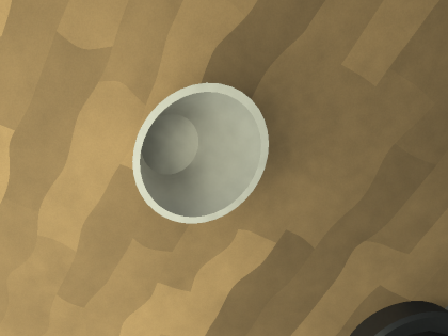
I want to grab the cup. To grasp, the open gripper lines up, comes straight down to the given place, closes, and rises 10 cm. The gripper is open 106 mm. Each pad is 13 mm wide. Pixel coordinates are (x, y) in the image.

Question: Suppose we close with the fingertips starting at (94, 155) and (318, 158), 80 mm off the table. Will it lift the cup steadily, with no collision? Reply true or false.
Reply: false
